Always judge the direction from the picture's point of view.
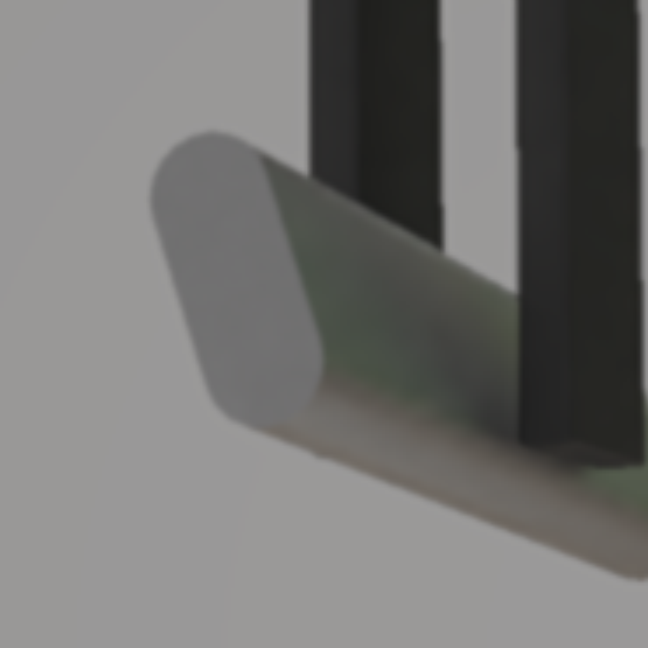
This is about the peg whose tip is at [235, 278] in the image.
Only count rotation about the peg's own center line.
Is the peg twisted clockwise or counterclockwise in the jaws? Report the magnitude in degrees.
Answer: Counterclockwise, 19.4°
